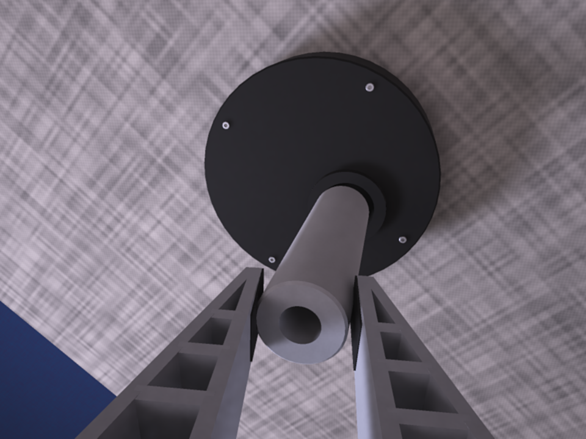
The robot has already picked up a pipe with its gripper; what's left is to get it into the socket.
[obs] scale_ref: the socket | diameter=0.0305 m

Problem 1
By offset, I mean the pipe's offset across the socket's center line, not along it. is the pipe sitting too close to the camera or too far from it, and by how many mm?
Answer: too close to the camera, 10 mm
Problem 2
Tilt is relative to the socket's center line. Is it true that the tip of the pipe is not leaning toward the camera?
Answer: Yes
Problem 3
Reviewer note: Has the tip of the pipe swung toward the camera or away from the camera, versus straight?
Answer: The tip has swung 6° away from the camera.
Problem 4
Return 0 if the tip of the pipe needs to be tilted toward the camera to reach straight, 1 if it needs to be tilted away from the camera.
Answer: 0
